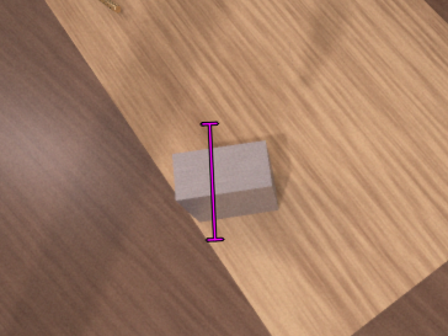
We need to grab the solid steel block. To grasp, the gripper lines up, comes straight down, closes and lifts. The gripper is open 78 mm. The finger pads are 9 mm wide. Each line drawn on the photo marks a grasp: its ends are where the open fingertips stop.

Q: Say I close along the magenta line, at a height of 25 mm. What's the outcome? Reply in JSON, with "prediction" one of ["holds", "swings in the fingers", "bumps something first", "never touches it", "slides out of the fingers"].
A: {"prediction": "holds"}
